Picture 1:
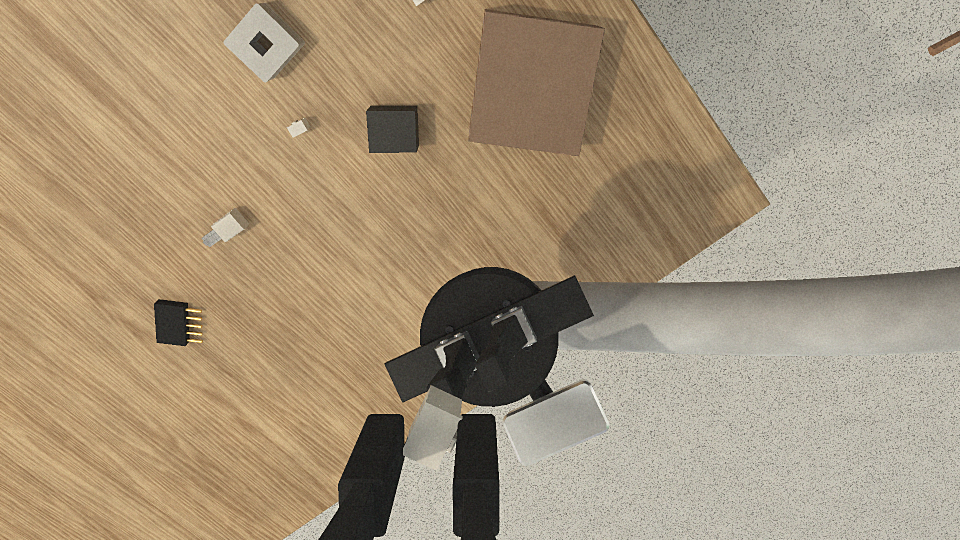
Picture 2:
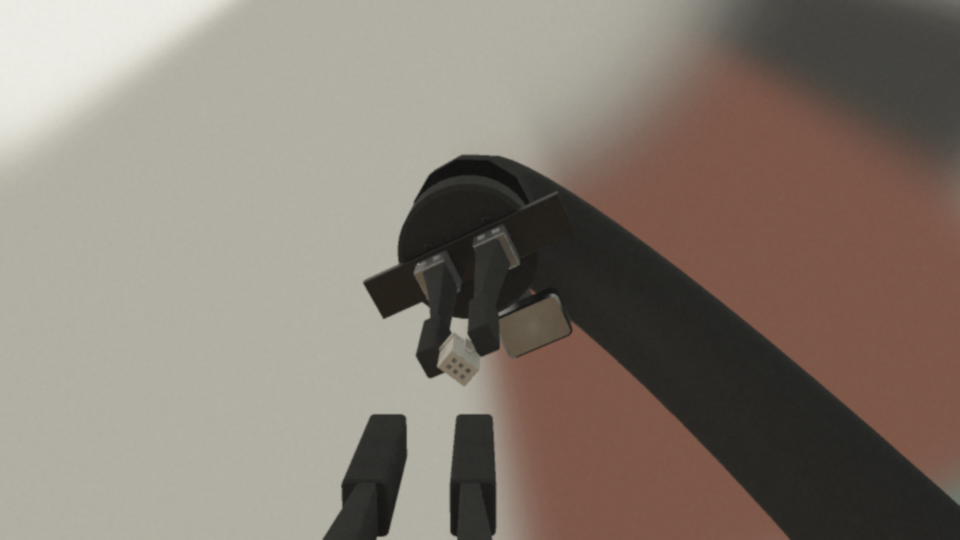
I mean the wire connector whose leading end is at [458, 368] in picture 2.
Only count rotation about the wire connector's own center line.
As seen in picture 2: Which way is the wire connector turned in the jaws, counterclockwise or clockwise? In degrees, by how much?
counterclockwise, 26°

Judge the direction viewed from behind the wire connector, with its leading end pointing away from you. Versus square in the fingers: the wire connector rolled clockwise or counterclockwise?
clockwise
